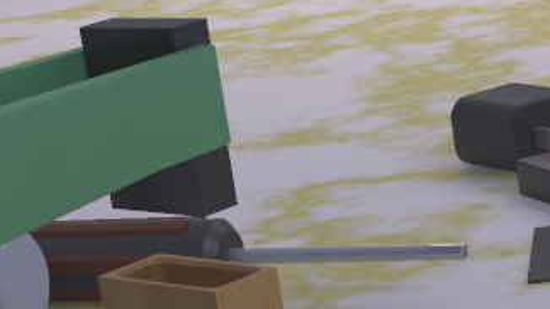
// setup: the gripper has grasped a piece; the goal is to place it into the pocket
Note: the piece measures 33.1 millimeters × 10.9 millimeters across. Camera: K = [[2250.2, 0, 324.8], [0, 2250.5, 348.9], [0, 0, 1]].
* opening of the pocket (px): (185, 271)
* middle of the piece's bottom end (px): (173, 206)
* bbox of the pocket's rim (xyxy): [112, 257, 260, 287]
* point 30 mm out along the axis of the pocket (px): (163, 147)
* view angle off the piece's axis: 77 degrees
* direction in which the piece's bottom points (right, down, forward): [0.15, 0.95, 0.29]
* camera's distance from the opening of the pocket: 52.8 cm
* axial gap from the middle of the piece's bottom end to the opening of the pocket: 16 mm
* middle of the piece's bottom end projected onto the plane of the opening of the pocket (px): (185, 271)
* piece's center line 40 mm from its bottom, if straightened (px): (143, 36)
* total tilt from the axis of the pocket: 0 degrees
